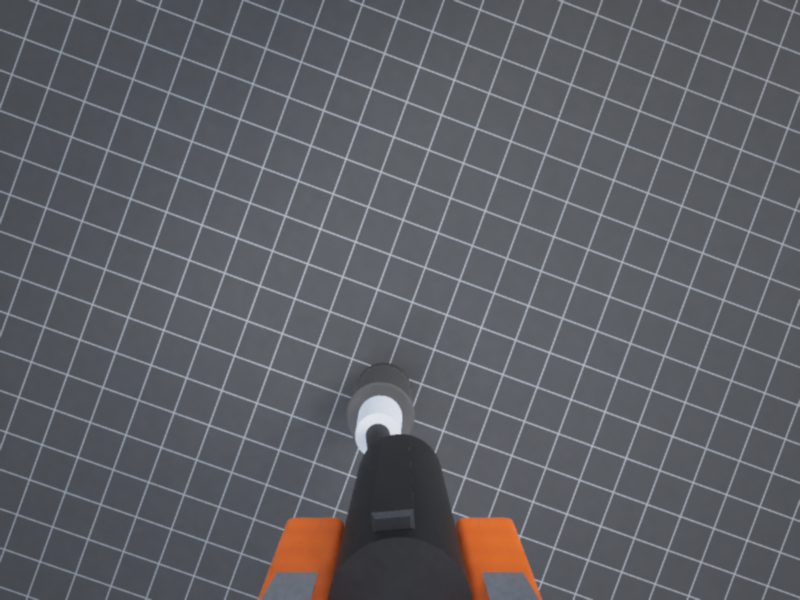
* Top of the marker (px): (375, 451)
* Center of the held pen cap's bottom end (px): (400, 474)
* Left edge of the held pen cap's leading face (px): (358, 473)
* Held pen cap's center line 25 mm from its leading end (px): (400, 572)
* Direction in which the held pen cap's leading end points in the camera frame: [0.00, -0.01, 1.00]
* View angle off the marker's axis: 25.1 degrees
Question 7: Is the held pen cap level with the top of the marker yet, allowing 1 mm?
No
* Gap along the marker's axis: 6.5 mm
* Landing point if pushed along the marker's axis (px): (399, 459)
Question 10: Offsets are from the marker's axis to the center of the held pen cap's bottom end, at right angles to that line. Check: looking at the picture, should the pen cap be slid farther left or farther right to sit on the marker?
Farther left
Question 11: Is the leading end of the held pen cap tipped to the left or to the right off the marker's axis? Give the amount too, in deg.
Right, 0.8 degrees
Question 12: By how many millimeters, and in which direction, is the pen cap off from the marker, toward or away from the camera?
1.7 mm away from the camera
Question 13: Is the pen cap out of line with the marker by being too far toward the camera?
No
